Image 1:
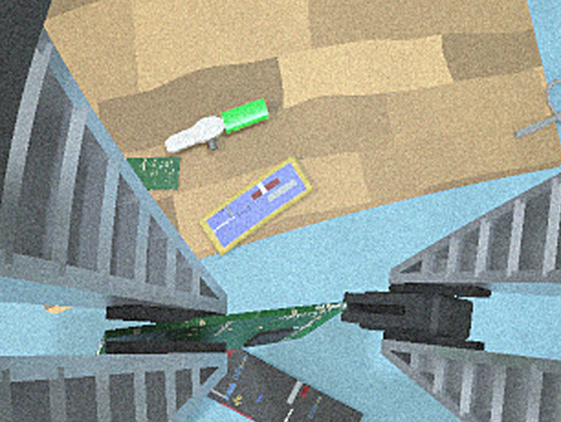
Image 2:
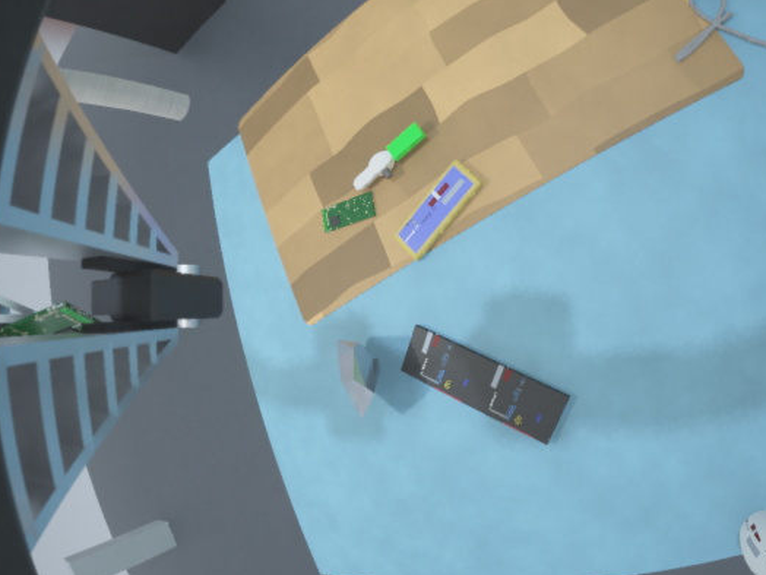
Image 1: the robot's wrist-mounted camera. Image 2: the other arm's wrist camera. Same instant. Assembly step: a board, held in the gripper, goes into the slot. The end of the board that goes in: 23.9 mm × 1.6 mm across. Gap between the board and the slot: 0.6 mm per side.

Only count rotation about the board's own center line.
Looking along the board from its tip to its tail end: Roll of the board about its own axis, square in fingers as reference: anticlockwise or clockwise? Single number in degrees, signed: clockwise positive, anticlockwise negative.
16.7
